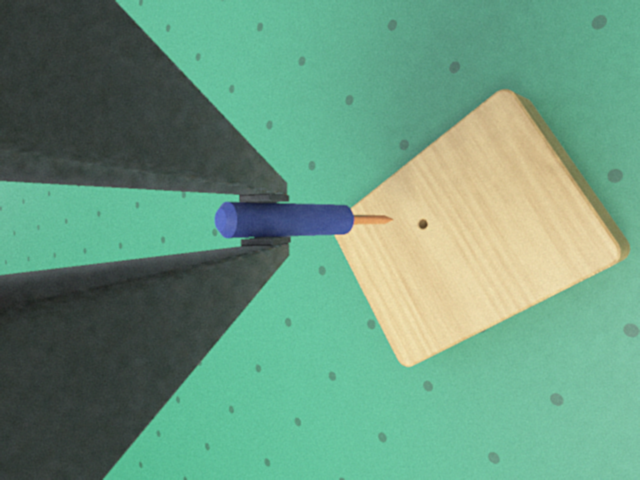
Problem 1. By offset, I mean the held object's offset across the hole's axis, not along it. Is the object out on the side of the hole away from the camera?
Yes
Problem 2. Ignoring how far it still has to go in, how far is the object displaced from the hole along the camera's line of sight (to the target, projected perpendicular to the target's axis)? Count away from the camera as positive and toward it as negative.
+2 mm
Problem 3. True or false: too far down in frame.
False
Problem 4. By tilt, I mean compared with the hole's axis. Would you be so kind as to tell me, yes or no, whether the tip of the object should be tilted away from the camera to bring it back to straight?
Yes
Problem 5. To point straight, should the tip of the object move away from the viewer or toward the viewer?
away
